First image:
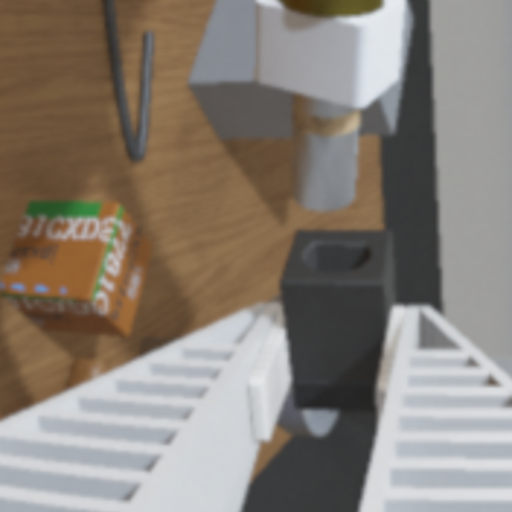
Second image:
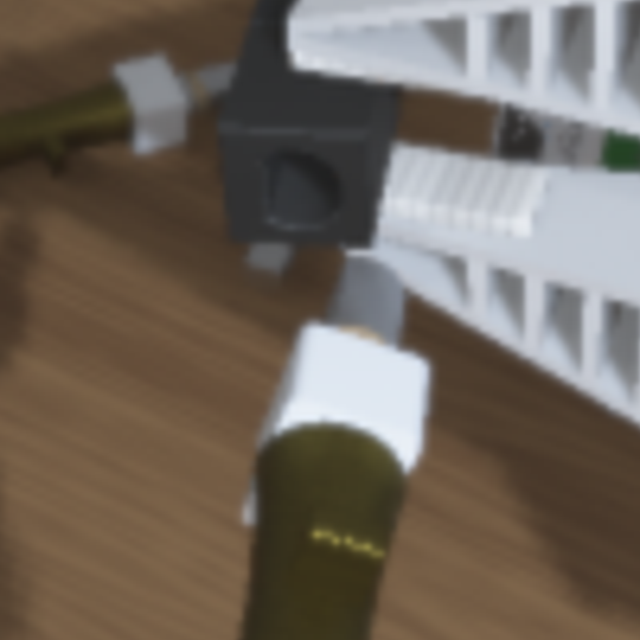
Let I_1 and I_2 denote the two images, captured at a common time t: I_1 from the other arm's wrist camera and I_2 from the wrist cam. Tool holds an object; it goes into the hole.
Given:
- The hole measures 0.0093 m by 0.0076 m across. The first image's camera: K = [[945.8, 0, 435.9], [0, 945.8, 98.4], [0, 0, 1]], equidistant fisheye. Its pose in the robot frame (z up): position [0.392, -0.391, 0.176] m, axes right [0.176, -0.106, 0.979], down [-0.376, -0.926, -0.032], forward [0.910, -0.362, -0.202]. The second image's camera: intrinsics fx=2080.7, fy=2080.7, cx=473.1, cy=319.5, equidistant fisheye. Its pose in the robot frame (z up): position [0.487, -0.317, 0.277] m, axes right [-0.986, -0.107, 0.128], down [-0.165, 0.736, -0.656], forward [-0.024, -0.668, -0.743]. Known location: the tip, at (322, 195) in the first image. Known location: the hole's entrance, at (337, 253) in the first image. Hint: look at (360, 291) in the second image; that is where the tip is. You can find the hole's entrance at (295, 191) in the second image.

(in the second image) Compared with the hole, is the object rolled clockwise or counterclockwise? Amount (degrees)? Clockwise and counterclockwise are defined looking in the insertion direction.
20 degrees clockwise
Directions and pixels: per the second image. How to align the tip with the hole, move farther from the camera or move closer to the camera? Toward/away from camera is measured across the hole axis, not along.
Farther
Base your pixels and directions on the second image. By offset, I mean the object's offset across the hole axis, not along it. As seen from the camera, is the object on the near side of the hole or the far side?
near
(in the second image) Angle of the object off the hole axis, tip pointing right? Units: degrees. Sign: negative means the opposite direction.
-1
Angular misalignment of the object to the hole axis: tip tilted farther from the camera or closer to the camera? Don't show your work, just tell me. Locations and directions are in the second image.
Farther
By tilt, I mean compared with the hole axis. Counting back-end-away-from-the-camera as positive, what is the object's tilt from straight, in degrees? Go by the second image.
-6 degrees
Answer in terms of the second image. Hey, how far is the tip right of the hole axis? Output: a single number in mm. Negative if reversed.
8.1
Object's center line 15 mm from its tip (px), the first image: (326, 88)
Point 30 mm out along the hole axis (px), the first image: (324, 53)
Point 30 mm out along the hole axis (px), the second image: (240, 410)
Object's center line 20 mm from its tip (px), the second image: (338, 431)
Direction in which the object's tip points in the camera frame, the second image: [0.05, -0.59, 0.80]
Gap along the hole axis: 13.9 mm
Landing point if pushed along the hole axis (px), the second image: (380, 195)
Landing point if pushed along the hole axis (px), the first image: (329, 286)
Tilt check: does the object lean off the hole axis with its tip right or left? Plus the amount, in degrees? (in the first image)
5 degrees left
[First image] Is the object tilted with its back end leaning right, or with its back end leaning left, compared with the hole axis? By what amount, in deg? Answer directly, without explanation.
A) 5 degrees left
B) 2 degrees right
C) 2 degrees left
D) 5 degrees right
D
